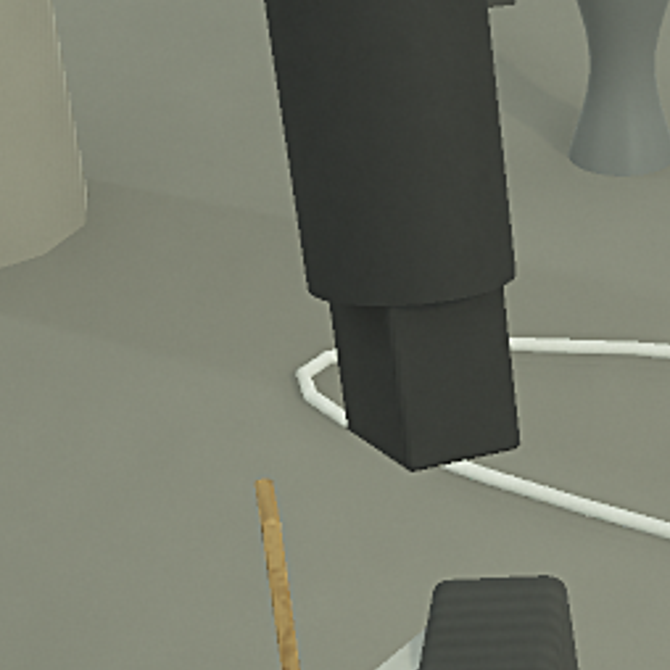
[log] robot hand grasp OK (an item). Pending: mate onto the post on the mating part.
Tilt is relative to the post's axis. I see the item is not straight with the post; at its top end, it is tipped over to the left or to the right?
It is tipped to the left.
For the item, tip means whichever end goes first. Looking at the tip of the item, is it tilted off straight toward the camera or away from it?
Toward
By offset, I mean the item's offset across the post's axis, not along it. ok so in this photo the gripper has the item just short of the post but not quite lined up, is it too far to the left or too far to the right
too far to the right
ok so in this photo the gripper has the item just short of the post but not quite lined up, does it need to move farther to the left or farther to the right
farther to the left
